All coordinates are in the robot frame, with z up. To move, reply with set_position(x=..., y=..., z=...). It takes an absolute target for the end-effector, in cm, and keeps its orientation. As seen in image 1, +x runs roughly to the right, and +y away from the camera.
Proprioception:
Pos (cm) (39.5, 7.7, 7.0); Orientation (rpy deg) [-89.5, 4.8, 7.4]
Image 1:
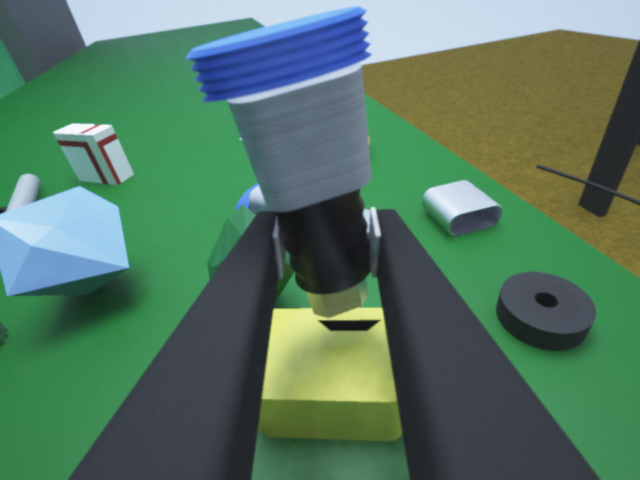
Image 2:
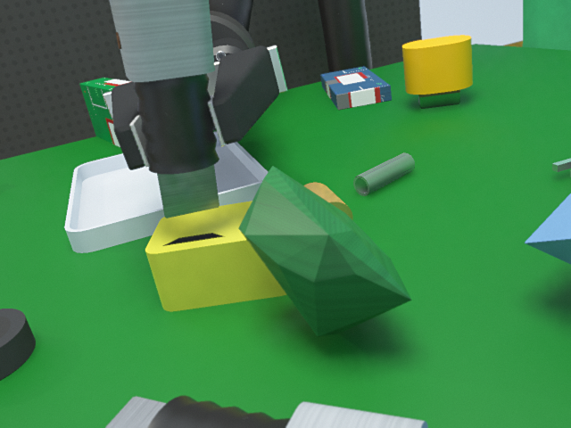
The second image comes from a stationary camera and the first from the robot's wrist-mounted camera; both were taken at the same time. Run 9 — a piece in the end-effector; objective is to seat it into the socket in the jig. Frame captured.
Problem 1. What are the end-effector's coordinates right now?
(39.5, 7.7, 7.0)
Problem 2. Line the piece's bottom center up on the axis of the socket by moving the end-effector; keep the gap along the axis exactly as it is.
set_position(x=39.6, y=7.9, z=7.0)
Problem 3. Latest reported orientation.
[-89.5, 4.8, 7.4]
